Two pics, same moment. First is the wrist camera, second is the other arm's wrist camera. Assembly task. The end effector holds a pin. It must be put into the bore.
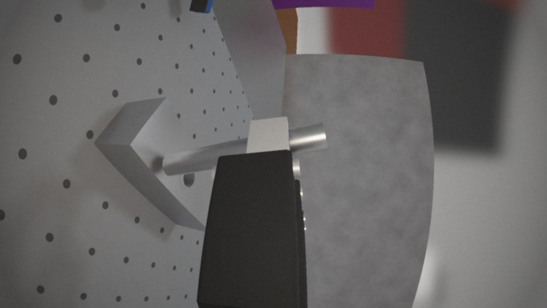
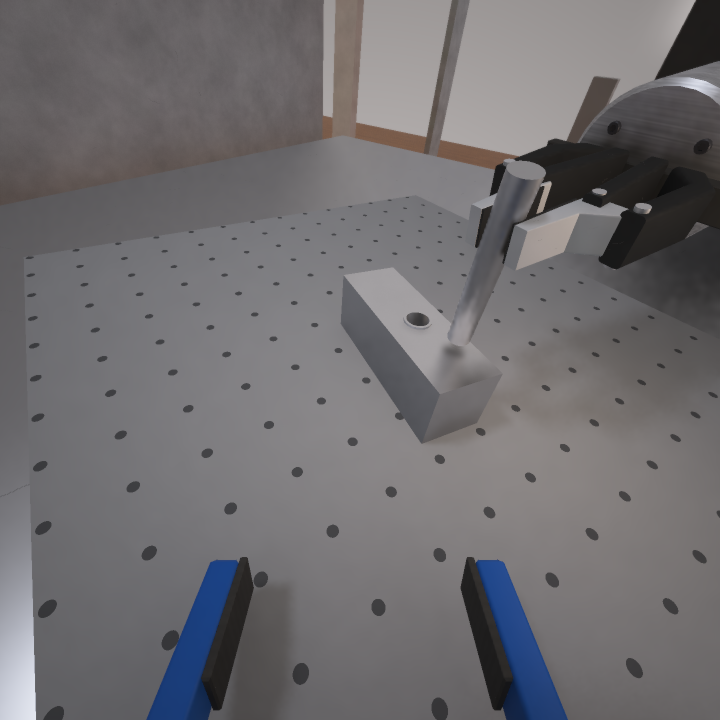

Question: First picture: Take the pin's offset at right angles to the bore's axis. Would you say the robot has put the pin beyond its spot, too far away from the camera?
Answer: No
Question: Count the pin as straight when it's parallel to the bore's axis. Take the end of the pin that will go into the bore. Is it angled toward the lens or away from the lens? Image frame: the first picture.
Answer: Away from the lens
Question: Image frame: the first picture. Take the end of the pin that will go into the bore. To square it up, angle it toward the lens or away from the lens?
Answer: Toward the lens
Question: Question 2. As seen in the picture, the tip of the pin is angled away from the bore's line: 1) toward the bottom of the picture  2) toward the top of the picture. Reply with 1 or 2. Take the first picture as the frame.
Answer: 1
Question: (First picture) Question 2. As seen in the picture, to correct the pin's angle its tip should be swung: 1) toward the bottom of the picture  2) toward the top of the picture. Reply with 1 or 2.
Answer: 2
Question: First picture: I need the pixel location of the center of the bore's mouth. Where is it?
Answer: (189, 177)
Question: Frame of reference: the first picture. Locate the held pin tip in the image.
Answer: (169, 166)
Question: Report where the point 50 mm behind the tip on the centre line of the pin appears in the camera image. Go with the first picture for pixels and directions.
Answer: (252, 149)
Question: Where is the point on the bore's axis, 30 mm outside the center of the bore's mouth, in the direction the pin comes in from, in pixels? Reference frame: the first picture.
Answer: (229, 182)
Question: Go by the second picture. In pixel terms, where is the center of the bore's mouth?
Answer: (417, 319)
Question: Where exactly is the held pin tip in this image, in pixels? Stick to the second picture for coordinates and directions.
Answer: (459, 336)
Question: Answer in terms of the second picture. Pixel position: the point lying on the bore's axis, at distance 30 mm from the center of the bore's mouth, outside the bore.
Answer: (430, 269)
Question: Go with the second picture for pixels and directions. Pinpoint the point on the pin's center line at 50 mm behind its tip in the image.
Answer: (491, 256)
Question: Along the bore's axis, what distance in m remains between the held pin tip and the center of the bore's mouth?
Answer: 0.0037 m
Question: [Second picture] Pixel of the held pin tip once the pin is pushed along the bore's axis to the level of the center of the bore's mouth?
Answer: (457, 342)
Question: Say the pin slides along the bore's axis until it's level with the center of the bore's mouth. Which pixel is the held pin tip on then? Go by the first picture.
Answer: (165, 165)
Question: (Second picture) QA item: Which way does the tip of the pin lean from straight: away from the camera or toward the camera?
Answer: The tip leans 12.9° away from the camera.
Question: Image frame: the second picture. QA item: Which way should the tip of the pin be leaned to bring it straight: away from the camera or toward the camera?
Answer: The tip should be leaned 12.9° toward the camera.
